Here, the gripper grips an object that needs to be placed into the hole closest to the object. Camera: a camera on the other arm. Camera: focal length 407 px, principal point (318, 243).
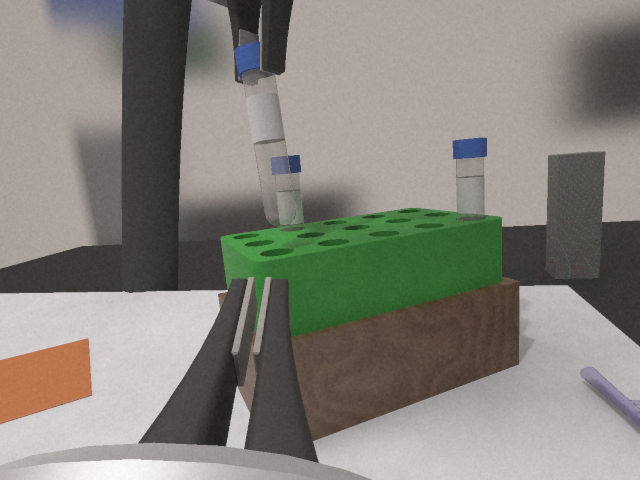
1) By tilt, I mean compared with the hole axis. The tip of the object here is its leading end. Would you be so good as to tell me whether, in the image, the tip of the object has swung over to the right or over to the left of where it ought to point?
It has swung 3° over to the right.
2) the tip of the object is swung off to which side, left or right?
right
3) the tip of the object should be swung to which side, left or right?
left
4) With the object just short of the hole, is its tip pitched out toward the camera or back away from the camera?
Out toward the camera
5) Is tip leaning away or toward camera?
toward
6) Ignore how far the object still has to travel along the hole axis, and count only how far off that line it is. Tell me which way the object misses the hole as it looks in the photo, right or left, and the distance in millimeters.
Right, 4.6 millimeters
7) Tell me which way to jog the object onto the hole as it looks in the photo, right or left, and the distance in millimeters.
Left, 4.6 millimeters
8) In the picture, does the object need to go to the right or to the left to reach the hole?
It needs to go to the left.
